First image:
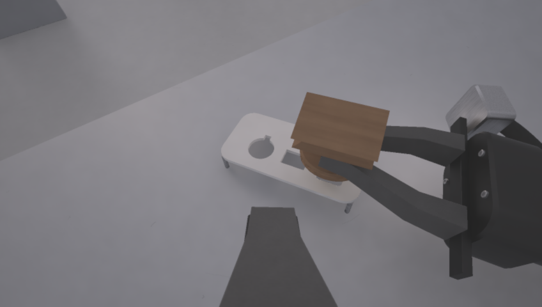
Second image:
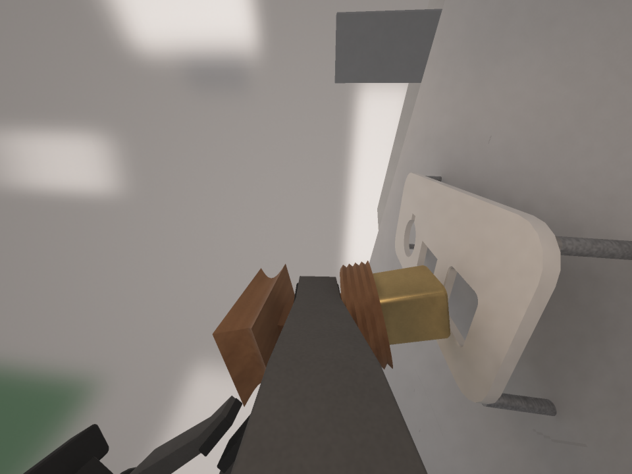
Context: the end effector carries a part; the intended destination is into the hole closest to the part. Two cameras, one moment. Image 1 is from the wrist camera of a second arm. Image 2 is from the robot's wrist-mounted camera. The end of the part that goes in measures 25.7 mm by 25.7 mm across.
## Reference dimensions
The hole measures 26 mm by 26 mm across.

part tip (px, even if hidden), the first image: (329, 167)
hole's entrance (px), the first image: (331, 171)
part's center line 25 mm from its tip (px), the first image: (331, 158)
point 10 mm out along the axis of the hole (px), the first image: (332, 166)
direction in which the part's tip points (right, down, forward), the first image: [0.12, 0.36, 0.92]
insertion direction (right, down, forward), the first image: [0.06, 0.59, 0.80]
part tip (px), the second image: (436, 298)
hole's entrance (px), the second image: (454, 304)
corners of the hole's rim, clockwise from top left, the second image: (449, 264), (479, 298), (460, 349), (437, 308)
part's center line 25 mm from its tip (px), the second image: (382, 306)
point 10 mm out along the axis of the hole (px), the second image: (431, 302)
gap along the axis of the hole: 6.6 mm
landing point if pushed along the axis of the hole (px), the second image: (451, 300)
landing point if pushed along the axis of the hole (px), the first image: (328, 170)
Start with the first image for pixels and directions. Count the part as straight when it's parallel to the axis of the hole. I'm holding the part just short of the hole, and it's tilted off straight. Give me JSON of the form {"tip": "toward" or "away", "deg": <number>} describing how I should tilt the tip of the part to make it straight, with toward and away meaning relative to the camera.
{"tip": "toward", "deg": 15}
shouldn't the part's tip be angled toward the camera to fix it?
yes
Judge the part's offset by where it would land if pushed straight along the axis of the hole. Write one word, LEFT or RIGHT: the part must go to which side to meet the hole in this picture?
RIGHT
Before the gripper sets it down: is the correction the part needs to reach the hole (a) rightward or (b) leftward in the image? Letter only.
a
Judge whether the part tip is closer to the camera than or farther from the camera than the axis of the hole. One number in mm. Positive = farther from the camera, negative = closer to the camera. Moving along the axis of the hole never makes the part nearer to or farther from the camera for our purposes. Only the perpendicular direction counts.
+0.3
